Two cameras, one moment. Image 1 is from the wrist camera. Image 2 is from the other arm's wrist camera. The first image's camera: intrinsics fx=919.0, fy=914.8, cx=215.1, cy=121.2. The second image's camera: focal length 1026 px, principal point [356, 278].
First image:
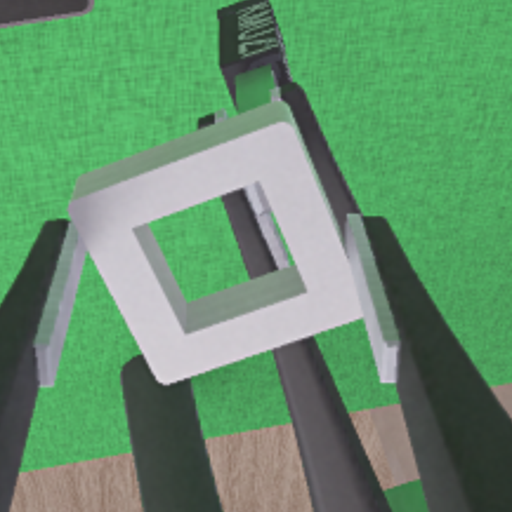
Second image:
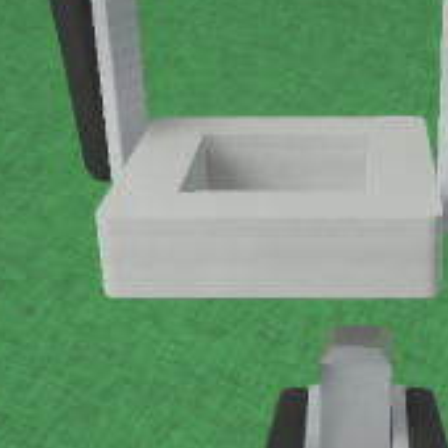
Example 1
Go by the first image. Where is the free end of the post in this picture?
[273, 192]

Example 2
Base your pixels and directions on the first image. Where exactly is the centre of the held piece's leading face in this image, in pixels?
[220, 231]

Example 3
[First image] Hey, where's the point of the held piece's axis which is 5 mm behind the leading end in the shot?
[220, 248]

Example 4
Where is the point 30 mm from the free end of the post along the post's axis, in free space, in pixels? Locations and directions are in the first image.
[287, 297]

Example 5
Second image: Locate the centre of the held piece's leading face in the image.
[282, 234]

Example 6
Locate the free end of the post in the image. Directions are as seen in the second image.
[356, 336]

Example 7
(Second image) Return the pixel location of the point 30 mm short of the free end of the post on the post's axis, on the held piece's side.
[355, 67]

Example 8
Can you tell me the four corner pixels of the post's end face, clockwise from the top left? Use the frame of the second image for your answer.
[335, 325], [379, 326], [378, 347], [332, 346]

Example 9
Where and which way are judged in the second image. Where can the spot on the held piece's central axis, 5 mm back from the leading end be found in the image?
[281, 190]

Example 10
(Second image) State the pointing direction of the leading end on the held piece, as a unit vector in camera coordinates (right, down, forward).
[0.00, 0.90, 0.43]

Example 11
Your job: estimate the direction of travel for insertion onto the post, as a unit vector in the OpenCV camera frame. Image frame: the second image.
[0.00, 0.90, 0.43]

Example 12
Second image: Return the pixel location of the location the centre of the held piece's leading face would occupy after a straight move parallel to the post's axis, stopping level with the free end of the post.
[286, 326]

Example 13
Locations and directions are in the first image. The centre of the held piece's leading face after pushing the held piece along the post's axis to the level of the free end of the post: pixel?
[220, 196]

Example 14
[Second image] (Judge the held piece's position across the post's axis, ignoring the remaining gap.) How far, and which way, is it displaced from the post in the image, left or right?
7.8 mm left

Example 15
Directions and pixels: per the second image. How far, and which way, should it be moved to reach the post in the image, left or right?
7.8 mm right

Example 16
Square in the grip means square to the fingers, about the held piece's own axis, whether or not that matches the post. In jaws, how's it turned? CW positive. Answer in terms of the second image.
-22°

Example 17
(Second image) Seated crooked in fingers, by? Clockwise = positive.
-22°

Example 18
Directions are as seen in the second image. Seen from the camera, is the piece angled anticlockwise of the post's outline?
Yes

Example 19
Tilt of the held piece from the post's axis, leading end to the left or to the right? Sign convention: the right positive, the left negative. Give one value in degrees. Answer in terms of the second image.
0

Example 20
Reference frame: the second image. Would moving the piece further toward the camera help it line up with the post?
Yes
